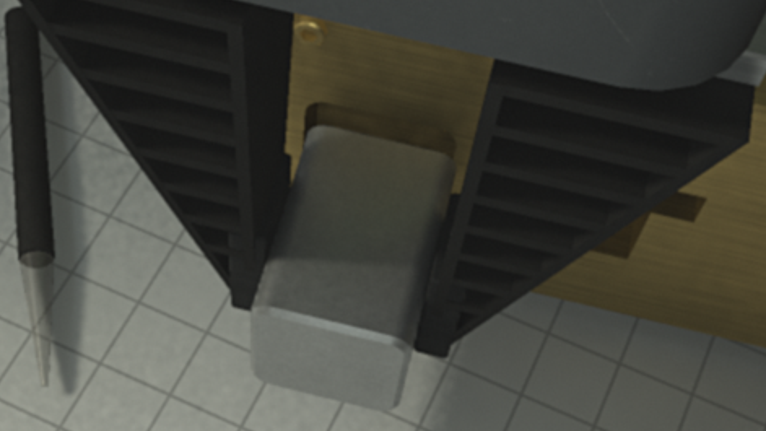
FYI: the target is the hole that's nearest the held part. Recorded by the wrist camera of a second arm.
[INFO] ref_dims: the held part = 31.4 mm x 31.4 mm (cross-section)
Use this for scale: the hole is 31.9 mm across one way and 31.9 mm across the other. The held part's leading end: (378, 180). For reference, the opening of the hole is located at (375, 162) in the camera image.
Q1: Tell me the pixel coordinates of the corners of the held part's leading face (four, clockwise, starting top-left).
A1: (314, 122), (454, 154), (436, 233), (309, 203)
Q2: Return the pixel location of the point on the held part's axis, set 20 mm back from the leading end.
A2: (356, 257)
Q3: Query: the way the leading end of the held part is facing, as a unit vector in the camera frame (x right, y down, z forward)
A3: [0.24, -0.85, 0.46]
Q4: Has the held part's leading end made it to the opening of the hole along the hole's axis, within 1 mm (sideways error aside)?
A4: No
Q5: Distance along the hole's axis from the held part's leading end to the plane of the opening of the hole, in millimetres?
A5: 4 mm
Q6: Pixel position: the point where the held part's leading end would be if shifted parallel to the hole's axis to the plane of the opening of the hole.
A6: (381, 166)
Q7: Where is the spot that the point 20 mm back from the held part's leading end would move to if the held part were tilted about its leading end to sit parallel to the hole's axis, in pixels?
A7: (356, 257)
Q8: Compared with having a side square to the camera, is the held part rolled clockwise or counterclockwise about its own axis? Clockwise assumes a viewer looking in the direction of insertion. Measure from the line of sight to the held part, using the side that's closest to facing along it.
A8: Counterclockwise
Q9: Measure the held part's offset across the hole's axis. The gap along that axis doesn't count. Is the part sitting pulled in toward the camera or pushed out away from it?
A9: Pushed out away from the camera, 1 mm.
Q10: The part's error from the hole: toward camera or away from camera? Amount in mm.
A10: Away from camera, 1 mm.
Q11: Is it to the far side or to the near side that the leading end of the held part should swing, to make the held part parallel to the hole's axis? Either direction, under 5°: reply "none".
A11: none
